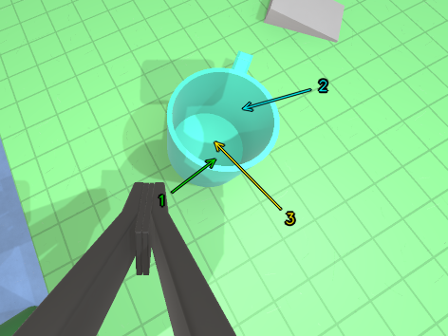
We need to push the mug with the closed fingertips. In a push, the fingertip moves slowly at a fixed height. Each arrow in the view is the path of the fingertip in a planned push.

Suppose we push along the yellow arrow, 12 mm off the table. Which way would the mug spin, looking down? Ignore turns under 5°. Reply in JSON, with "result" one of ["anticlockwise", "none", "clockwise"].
{"result": "none"}
